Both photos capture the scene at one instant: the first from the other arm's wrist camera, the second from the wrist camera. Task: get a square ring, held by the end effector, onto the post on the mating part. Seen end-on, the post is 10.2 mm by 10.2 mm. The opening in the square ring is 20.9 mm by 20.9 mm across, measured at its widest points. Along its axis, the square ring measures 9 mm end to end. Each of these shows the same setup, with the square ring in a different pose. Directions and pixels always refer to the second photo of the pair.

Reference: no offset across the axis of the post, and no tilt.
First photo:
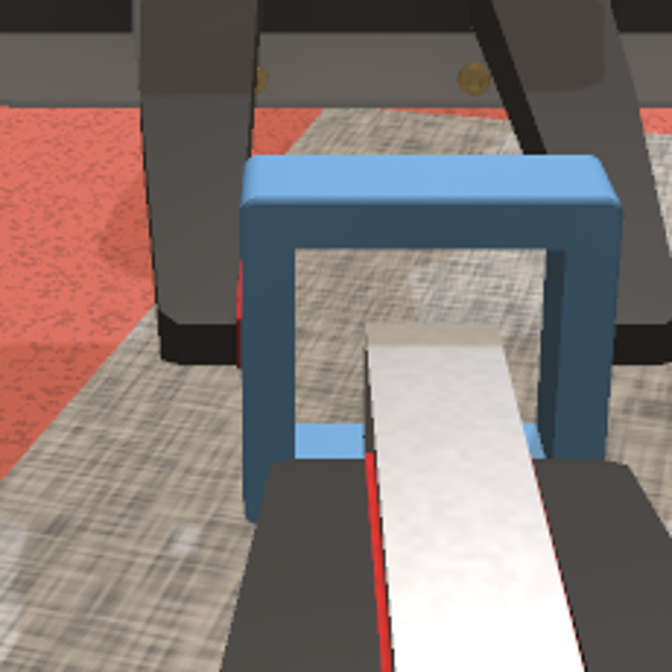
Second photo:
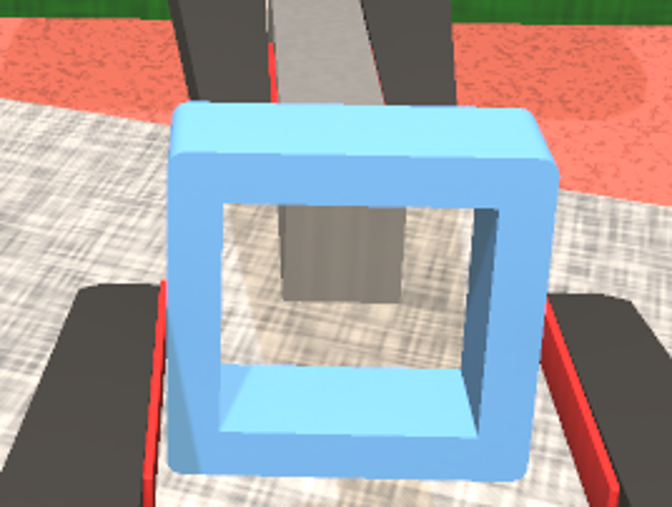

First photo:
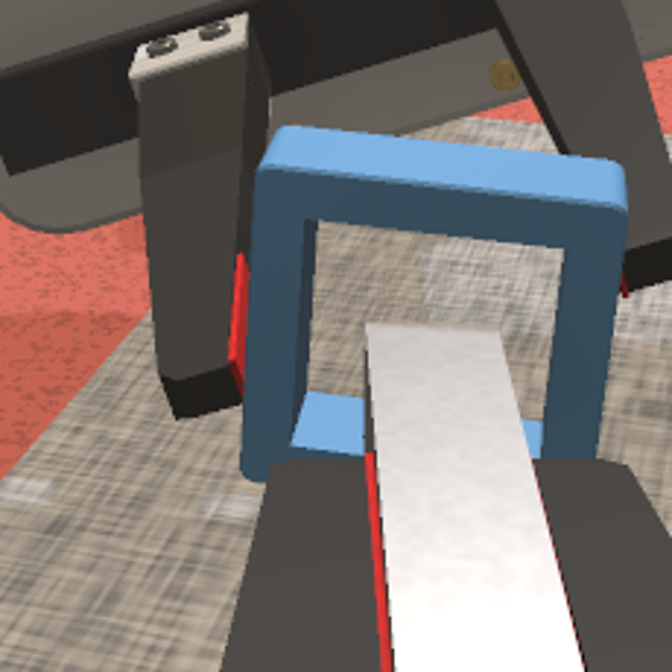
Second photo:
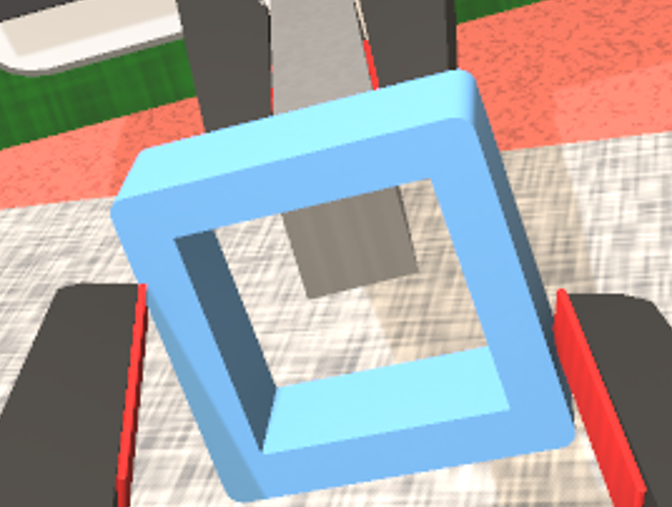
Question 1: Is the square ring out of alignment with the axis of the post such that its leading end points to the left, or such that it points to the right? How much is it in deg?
9.1 deg right
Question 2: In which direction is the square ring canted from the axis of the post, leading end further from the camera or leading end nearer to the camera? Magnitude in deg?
1.5 deg nearer
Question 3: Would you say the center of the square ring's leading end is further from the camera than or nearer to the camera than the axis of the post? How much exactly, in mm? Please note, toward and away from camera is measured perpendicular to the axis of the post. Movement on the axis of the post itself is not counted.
0.0 mm

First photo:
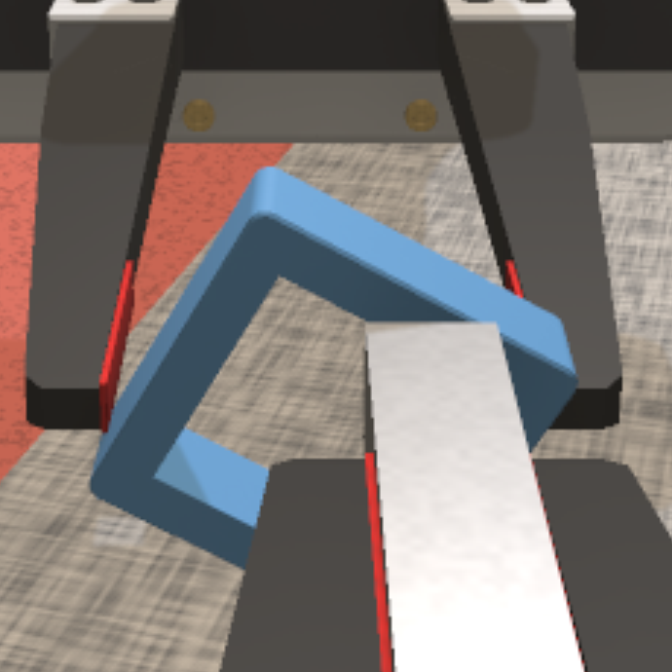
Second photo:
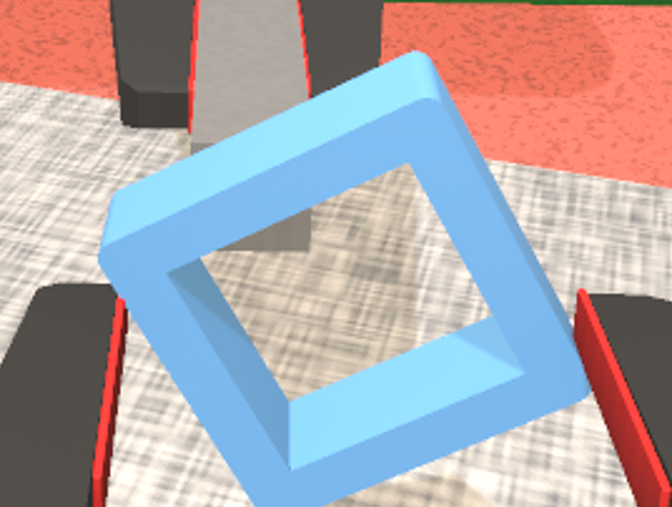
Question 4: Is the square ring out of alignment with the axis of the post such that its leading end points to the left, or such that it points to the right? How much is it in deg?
1.6 deg right
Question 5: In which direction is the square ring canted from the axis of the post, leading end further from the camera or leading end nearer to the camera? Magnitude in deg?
0.4 deg further
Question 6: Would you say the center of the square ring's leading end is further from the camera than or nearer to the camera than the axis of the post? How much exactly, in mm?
6.3 mm further

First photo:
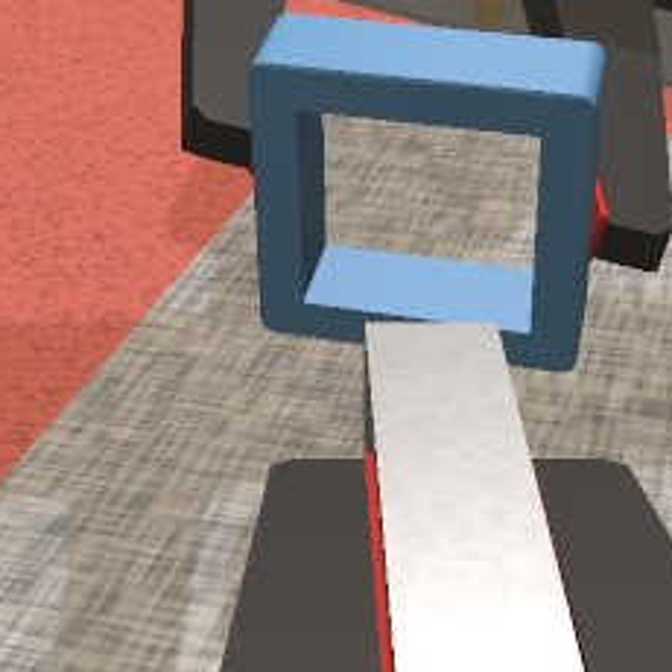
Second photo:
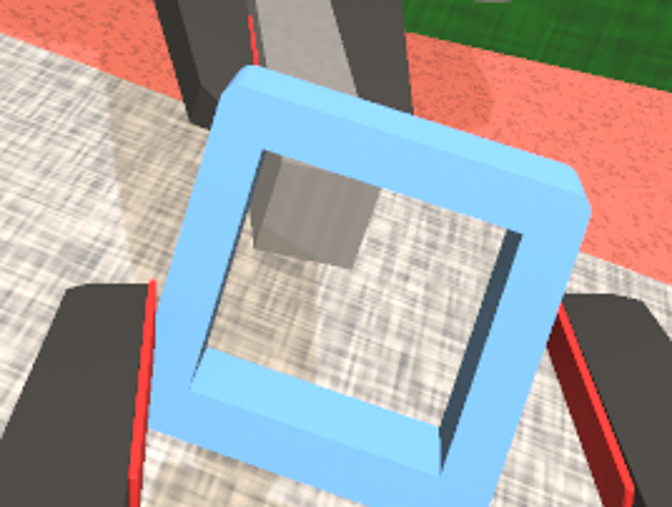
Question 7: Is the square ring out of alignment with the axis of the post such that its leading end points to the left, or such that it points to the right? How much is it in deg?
7.4 deg right
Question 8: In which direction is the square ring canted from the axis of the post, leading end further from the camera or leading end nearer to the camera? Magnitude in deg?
17.4 deg further
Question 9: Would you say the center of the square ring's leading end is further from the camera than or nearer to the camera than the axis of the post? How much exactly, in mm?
4.8 mm nearer

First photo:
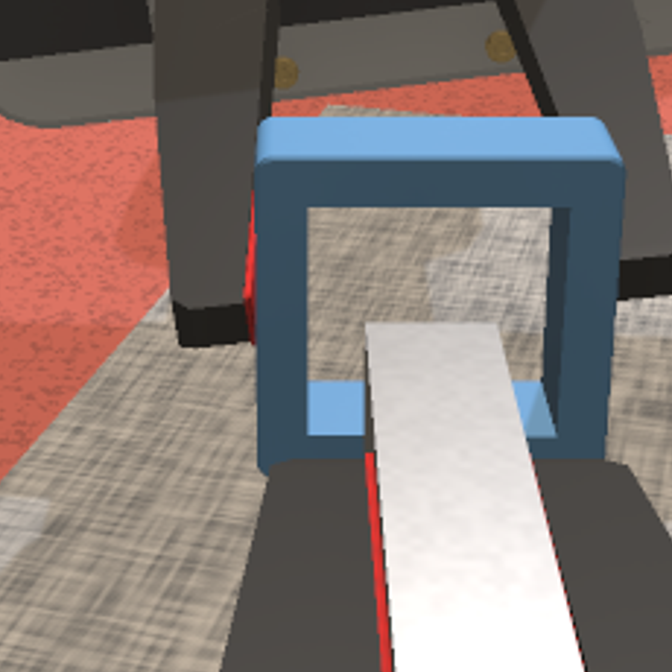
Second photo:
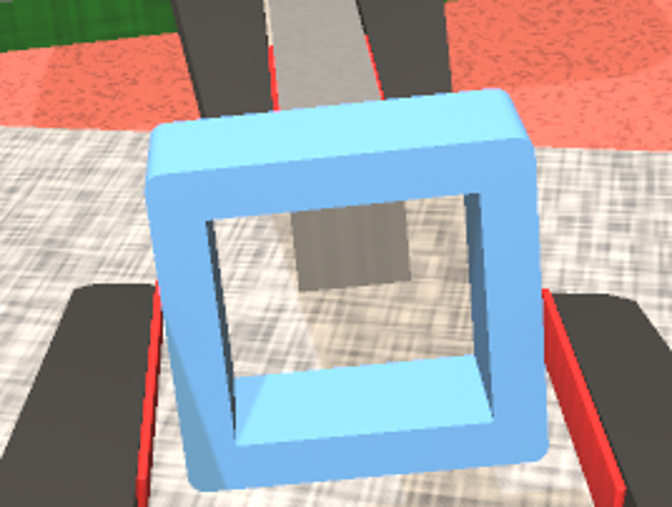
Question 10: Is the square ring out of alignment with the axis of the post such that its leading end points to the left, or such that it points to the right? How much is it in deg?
0.1 deg right
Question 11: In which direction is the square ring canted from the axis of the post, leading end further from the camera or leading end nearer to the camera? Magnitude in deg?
0.0 deg
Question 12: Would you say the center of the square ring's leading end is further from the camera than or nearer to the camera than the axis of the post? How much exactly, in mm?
1.6 mm nearer
